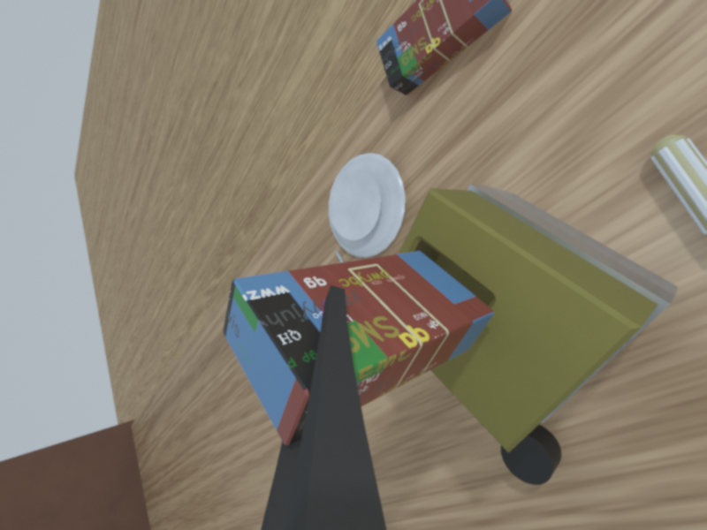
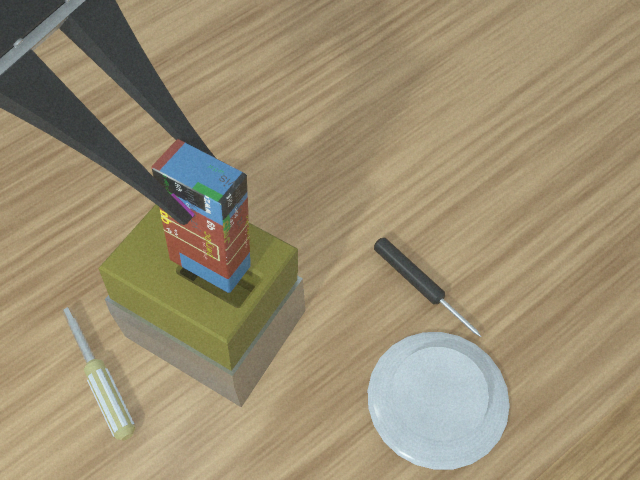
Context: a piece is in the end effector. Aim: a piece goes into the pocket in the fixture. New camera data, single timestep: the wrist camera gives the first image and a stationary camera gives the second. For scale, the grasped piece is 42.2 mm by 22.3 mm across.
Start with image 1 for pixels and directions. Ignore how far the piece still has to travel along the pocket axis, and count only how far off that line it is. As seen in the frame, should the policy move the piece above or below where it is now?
Above
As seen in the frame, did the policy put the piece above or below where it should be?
Below
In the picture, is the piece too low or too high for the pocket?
It's too low in the picture.
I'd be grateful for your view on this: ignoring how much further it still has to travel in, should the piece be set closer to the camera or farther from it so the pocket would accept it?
farther
